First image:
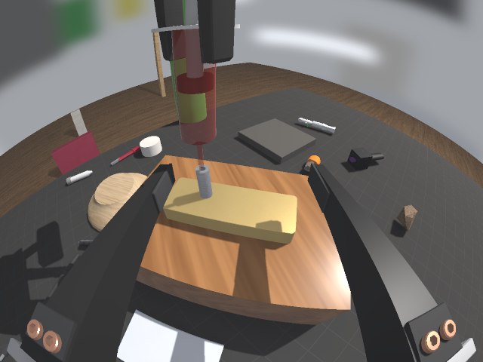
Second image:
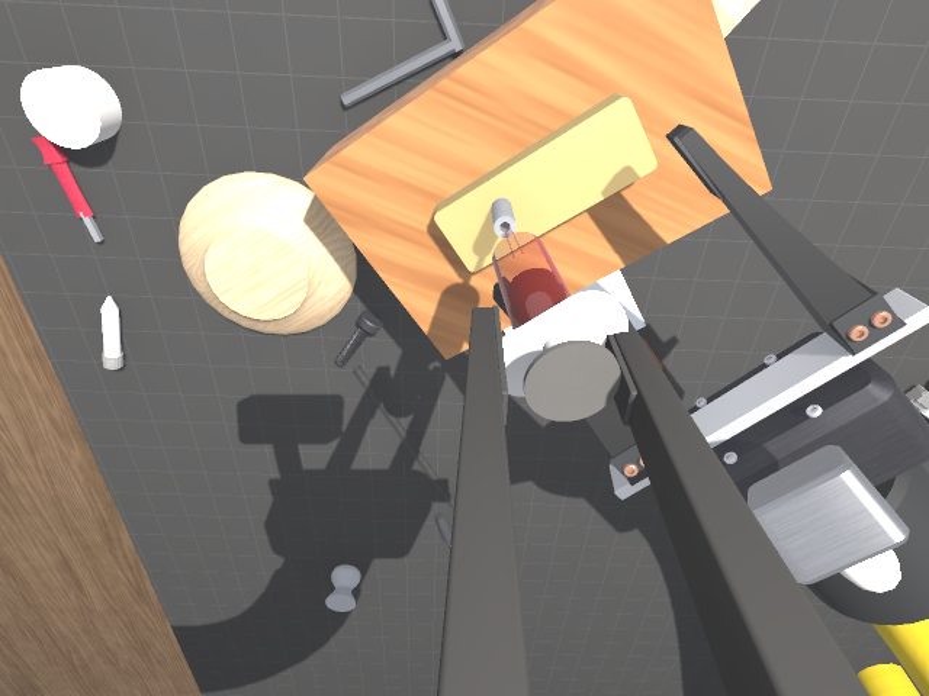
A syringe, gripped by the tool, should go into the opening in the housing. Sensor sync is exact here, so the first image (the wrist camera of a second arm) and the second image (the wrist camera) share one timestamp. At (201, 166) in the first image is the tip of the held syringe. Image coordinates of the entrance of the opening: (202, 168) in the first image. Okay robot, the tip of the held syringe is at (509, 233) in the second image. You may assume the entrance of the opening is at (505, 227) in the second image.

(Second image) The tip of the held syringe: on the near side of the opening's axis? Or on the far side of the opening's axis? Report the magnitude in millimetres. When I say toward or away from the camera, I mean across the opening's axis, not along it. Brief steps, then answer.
The second image: tip at (509, 233), opening at (505, 227)
The first image: tip at (201, 166), opening at (202, 168)
Let g be the gap along the axis, d the offset away from the second image's camera, and s the offset to the right in the second image
s ≈ 1.0 mm
In the second image it looks 2.5 mm out along the axis: 0.36 g + 0.93 d - 0.01 s = 2.5
In the first image it looks 1.3 mm out along the axis: 0.79 g - 0.43 d - 0.44 s = 1.3
Solving: g = 3.0 mm, d = 1.5 mm
=> 1.5 mm to the far side
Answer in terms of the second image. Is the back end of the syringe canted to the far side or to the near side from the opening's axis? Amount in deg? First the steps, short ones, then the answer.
If it were straight, the syringe would be seen about 22° from end-on
It's seen about 23° from end-on
Its back end leans 23 - 22 = 1° to the far side, so its tip points to the near side
=> 1 degree to the far side
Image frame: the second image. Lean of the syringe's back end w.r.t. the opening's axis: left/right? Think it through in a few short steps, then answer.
Tip at (509, 233)
50 mm back along its center line: (535, 295)
If it were straight, that would be at (521, 295)
The difference has a component of 13.2 px right
At about 3.39 px/mm, that's 13.2 / 3.39 = 3.9 mm
Its back end leans asin(3.9 / 50) = 4° that way, so its tip points left
=> right
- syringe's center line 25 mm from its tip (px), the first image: (198, 130)
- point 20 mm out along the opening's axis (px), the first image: (198, 140)
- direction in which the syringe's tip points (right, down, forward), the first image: [-0.06, 0.70, 0.71]
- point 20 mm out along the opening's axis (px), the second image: (509, 247)
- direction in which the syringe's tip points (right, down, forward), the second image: [-0.08, -0.53, 0.84]
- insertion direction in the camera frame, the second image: [0.00, -0.53, 0.85]
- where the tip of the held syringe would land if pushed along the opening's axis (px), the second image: (508, 230)
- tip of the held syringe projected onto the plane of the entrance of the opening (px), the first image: (201, 170)
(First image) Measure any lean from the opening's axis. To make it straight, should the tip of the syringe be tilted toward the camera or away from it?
The tip should be tilted 4° toward the camera.
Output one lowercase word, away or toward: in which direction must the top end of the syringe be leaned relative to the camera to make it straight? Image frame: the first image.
away
